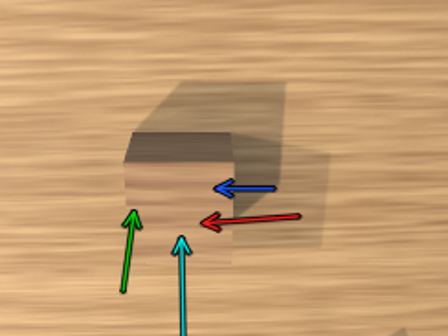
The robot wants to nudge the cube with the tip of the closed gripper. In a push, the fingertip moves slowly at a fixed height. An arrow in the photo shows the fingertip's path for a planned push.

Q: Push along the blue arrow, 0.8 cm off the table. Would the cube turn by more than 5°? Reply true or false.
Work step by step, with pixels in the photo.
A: The push goes from (274, 188) to (216, 188).
In the photo, it goes mostly left.
The center of mass is at (181, 196). Projected to the push's height, it's at (181, 186).
The push's line passes through the center of mass.
Pushing left, through the center of mass, slides it with almost no turn.
Answer: false
